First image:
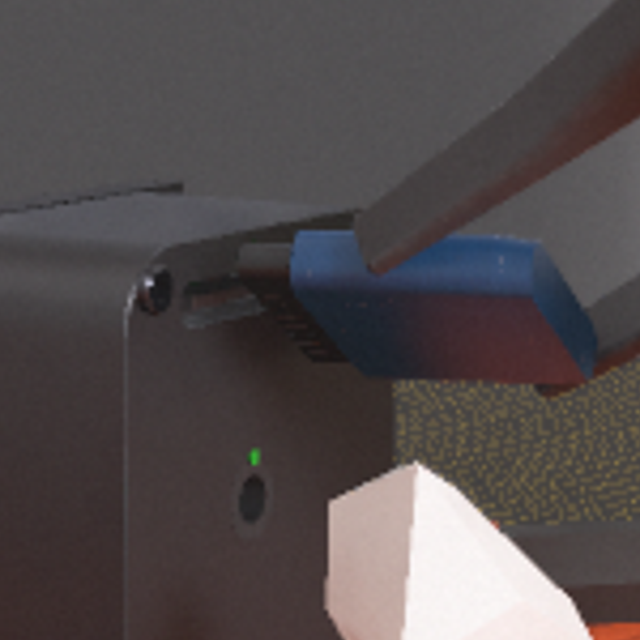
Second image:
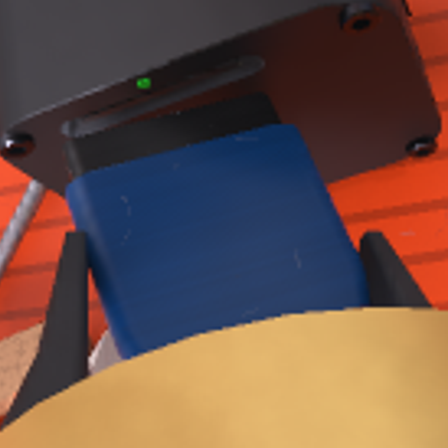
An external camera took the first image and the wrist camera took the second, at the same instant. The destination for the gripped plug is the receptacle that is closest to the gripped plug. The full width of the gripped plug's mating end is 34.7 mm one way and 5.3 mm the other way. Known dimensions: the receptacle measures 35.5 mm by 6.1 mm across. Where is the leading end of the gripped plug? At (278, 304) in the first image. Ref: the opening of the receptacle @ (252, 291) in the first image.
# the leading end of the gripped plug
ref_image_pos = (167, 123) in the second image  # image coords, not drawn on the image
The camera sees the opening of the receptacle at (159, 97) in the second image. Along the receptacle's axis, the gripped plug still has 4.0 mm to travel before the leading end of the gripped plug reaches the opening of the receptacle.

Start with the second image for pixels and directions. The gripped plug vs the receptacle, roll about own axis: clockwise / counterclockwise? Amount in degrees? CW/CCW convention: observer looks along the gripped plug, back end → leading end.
Clockwise, 29°
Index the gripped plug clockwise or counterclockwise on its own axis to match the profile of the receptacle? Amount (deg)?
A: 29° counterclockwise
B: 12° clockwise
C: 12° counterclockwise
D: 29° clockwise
A
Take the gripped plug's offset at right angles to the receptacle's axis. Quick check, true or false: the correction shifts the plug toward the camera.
True
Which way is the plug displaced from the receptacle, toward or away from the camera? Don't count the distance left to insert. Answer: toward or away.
away
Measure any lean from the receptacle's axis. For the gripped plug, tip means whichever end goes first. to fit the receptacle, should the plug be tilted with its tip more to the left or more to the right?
right
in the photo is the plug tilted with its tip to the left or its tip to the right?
left
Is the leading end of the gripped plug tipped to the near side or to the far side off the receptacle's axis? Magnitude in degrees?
Far side, 5°
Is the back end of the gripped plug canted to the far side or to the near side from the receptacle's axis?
Near side
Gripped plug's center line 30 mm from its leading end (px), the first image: (492, 310)
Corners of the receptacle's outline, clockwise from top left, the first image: (181, 284), (319, 255), (319, 298), (181, 330)
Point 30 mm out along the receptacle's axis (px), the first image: (448, 308)
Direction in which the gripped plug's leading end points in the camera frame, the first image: [-0.97, -0.03, 0.23]
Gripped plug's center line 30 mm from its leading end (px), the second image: (234, 287)
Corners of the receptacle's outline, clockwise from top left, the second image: (54, 126), (255, 51), (267, 68), (72, 139)
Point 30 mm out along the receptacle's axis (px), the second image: (191, 274)
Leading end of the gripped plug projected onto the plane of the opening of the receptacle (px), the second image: (162, 101)
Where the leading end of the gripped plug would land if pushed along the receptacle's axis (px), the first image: (252, 301)
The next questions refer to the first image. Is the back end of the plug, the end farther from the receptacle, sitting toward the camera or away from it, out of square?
Away from it
